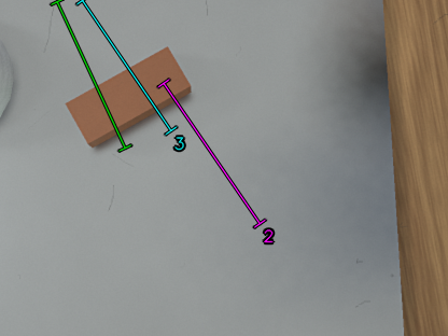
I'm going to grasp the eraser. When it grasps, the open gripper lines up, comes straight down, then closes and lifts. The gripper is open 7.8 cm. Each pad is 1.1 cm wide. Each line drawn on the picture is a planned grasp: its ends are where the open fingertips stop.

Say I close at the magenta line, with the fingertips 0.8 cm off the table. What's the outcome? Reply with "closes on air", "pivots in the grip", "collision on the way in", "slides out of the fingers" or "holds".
collision on the way in
